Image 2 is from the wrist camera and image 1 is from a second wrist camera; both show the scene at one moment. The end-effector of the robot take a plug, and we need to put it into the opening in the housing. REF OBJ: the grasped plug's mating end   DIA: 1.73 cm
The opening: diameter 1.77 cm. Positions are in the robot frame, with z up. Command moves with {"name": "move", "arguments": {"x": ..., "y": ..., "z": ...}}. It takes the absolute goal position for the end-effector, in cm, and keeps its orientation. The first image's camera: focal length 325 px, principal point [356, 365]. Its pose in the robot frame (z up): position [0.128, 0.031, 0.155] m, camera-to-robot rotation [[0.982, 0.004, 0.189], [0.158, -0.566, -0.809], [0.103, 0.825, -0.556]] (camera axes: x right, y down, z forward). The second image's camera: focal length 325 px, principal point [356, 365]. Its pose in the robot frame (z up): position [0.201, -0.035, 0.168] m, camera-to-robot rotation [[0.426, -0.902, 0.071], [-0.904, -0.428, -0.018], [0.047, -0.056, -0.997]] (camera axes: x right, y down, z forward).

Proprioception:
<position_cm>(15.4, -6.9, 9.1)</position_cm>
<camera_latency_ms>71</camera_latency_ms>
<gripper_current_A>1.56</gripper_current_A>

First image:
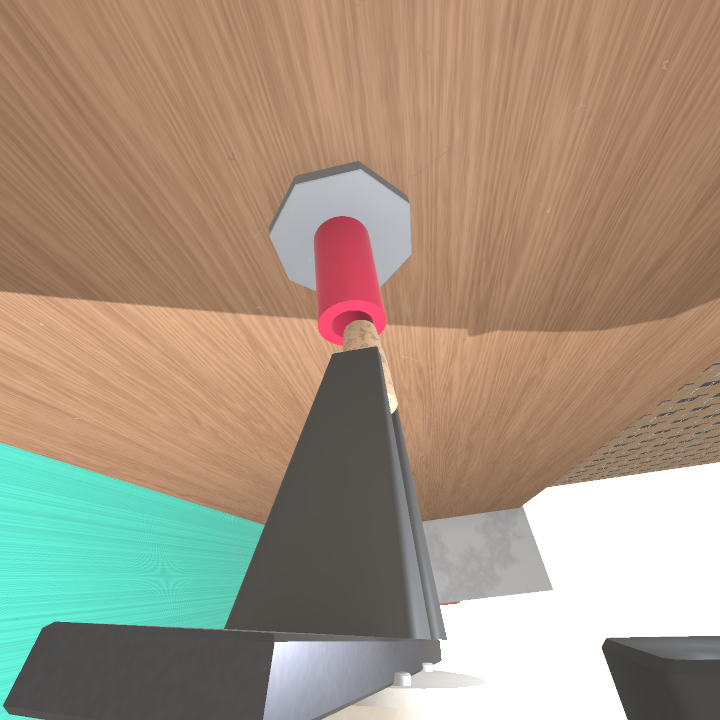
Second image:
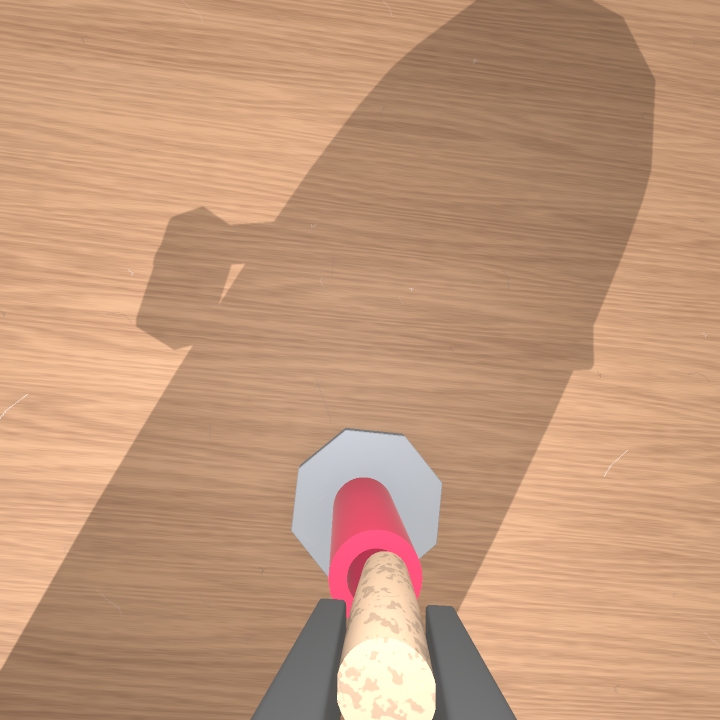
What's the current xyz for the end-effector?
(15.4, -6.9, 9.1)

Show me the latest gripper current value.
1.56 A

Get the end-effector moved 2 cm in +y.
{"name": "move", "arguments": {"x": 15.4, "y": -4.9, "z": 9.1}}
